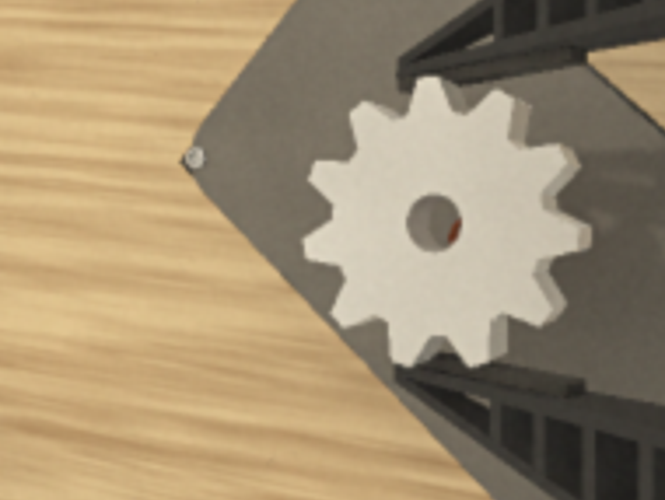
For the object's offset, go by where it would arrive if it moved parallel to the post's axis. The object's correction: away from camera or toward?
Toward the camera.

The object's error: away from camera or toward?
Away from the camera.

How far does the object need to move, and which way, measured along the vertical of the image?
2.5 mm toward the bottom

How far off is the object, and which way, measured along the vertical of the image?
2.5 mm toward the top
